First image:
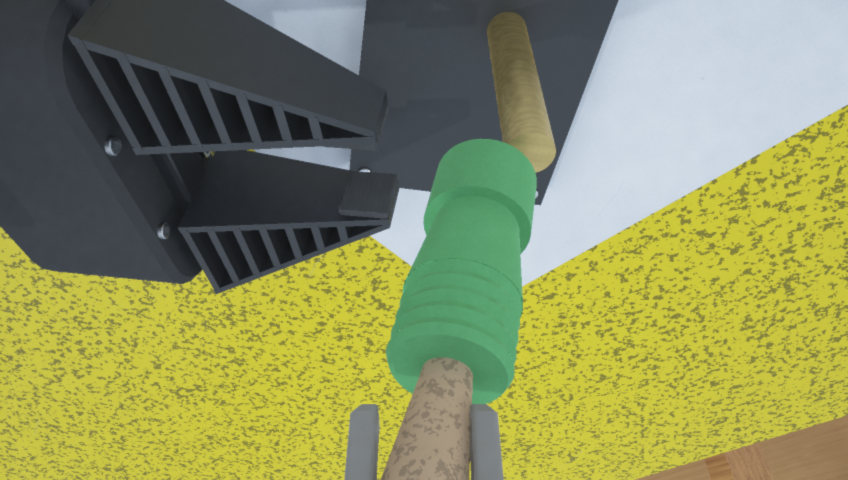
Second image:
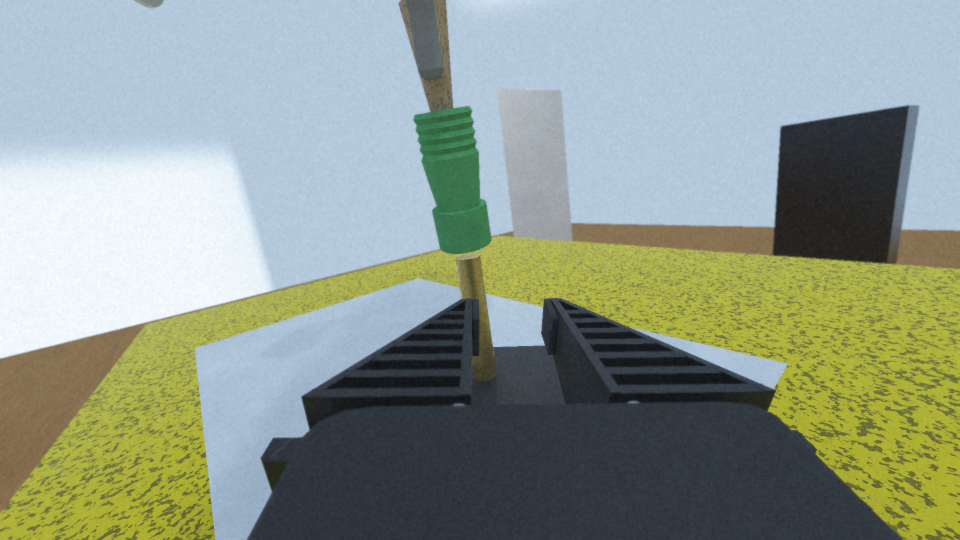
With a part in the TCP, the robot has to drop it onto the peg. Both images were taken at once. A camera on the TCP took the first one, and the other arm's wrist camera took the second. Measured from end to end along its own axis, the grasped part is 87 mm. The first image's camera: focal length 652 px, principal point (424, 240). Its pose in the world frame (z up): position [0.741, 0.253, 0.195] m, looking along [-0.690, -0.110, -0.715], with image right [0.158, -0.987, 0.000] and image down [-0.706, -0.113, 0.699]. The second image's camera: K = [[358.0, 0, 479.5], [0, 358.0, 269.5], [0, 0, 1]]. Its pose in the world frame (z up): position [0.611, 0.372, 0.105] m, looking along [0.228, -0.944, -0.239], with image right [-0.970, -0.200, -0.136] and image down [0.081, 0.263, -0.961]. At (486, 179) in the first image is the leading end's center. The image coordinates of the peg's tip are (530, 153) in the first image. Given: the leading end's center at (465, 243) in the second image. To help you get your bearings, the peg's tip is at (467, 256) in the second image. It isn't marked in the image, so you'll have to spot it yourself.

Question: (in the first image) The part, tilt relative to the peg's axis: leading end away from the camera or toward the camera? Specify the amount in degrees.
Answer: Away, 3°

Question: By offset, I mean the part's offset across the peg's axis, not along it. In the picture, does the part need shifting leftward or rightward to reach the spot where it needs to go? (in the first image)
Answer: It needs shifting rightward.

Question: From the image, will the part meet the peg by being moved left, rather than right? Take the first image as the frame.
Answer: No

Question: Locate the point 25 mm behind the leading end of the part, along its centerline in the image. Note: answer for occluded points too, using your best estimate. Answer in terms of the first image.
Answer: (470, 256)

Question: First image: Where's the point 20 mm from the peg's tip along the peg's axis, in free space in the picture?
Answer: (541, 210)

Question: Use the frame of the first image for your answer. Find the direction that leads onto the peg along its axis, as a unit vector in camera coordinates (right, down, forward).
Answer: [0.00, -0.70, 0.72]

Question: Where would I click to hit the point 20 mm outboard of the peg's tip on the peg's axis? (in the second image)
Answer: (461, 213)

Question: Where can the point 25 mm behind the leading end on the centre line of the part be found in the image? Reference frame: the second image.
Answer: (455, 186)

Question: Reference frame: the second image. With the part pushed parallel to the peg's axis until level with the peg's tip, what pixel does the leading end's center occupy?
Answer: (468, 261)

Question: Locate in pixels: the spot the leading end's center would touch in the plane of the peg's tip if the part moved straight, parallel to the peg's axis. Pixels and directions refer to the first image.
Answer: (483, 158)
